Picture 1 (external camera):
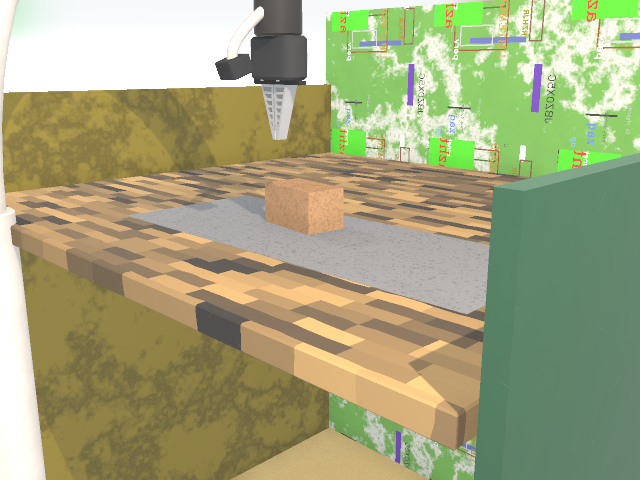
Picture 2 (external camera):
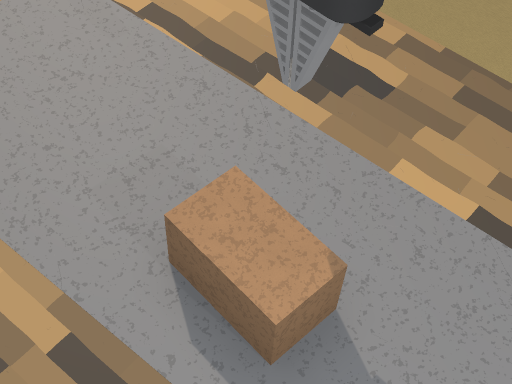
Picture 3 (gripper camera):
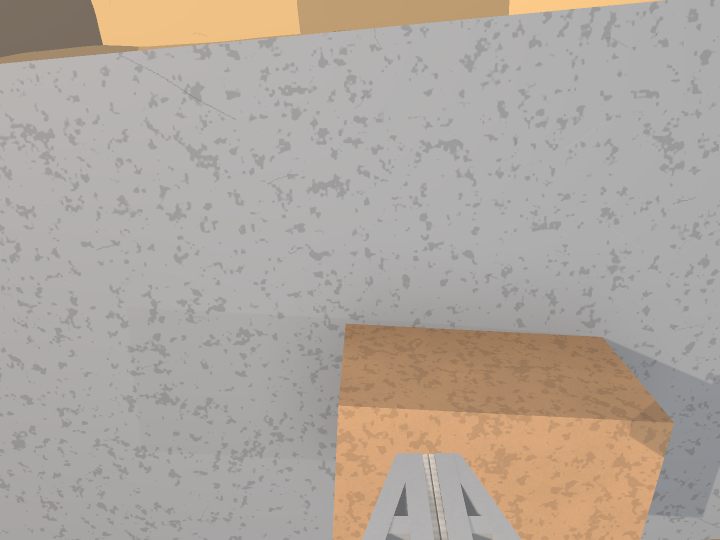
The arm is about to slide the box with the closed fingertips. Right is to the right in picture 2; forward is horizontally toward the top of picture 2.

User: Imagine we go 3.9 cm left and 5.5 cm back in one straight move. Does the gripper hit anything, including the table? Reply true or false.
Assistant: false
